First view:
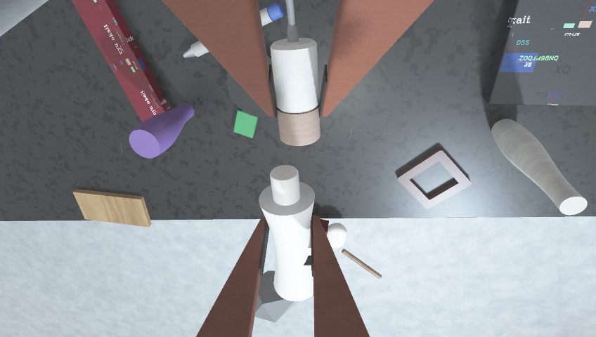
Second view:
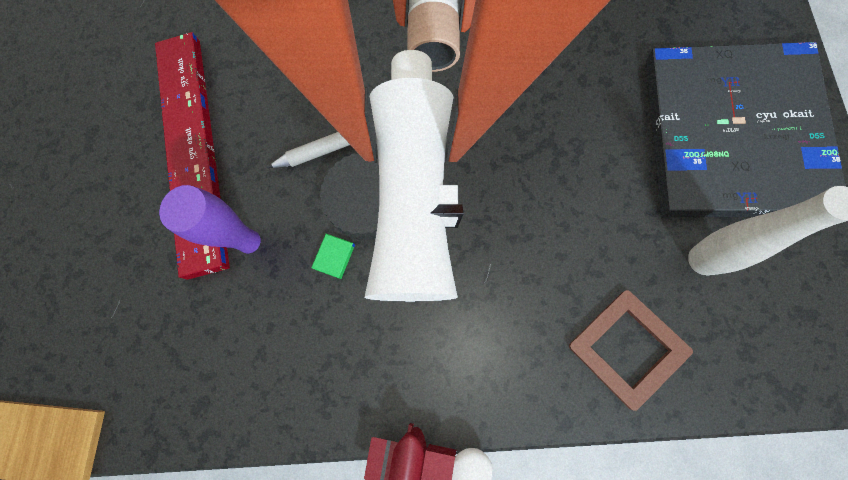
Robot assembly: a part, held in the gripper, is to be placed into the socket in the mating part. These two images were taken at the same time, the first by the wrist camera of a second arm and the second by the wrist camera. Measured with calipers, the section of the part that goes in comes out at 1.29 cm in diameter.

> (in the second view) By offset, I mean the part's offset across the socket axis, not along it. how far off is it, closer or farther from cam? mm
closer, 12.8 mm

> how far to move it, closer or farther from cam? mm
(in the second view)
farther, 12.8 mm

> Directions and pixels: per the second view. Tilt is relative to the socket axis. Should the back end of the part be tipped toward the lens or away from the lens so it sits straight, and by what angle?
Toward the lens, 2°

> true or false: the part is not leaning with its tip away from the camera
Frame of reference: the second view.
true
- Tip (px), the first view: (283, 172)
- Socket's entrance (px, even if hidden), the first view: (300, 137)
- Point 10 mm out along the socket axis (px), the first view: (301, 155)
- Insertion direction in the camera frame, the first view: [-0.07, -0.85, -0.52]
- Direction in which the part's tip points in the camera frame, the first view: [-0.07, -0.84, -0.55]
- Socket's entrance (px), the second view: (433, 56)
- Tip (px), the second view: (411, 61)
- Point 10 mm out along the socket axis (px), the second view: (433, 81)
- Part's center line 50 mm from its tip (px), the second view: (411, 211)
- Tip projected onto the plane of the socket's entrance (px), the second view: (411, 32)
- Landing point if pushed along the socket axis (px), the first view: (281, 150)

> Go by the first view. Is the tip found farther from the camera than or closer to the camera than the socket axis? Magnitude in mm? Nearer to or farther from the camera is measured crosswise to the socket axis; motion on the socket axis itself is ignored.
Closer, 11.8 mm

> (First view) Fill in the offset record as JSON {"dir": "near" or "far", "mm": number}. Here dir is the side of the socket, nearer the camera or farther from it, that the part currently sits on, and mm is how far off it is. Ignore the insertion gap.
{"dir": "near", "mm": 11.8}
